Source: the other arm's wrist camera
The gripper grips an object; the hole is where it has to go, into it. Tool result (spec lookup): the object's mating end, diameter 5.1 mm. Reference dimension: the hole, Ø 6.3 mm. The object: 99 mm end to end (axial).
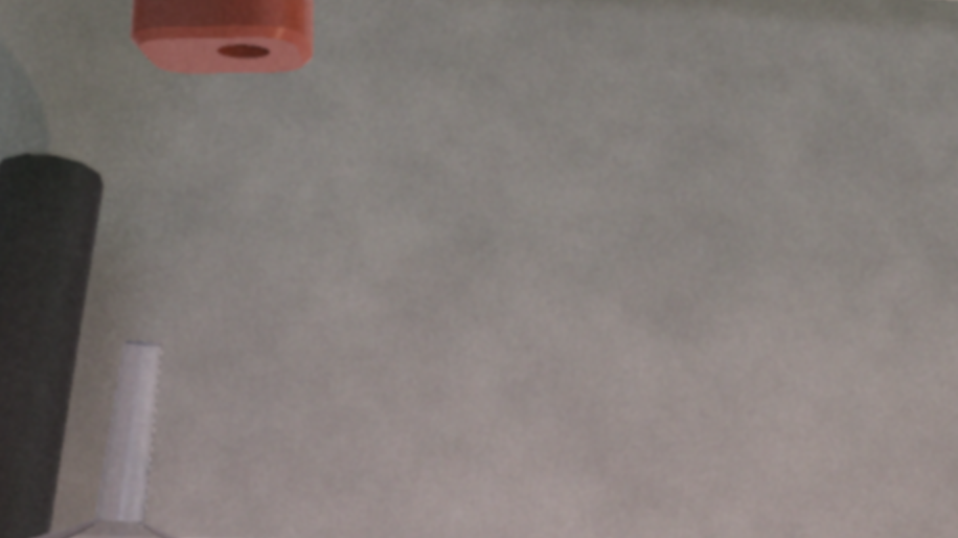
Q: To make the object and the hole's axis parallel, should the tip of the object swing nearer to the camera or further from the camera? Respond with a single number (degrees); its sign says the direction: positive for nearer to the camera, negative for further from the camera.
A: +6
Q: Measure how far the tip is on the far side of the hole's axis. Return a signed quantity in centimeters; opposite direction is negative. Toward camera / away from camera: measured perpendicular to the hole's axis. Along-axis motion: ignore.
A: -0.18
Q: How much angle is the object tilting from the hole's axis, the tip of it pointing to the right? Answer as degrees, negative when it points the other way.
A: +5
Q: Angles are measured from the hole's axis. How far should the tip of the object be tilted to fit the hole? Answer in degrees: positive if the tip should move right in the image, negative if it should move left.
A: -5°
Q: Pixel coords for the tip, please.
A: (143, 343)
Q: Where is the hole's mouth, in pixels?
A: (243, 51)
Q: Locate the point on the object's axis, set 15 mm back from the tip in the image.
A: (123, 492)
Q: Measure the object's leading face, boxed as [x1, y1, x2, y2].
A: [124, 340, 162, 346]
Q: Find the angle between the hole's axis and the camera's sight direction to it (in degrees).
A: 75°
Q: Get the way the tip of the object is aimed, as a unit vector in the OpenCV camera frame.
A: [0.06, -0.93, 0.37]
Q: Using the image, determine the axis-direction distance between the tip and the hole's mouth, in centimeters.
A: 3.35 cm
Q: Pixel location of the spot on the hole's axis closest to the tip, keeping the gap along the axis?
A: (234, 344)
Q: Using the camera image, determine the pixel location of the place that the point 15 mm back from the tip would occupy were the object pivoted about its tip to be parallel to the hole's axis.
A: (135, 491)
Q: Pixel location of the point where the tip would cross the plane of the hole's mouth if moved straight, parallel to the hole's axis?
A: (158, 44)
